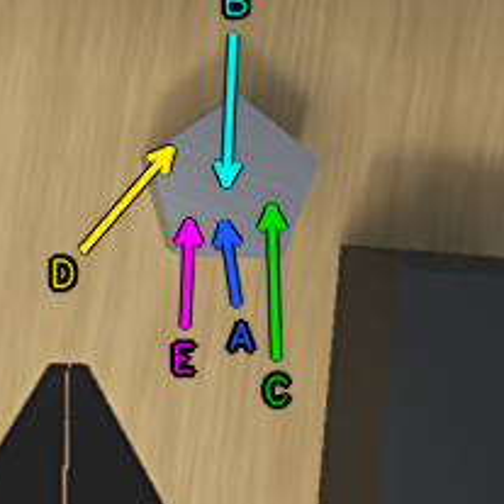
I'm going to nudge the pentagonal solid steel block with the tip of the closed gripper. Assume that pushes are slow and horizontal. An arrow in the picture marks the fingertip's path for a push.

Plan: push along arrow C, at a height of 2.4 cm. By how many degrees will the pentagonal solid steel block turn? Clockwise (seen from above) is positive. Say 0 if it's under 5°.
-17
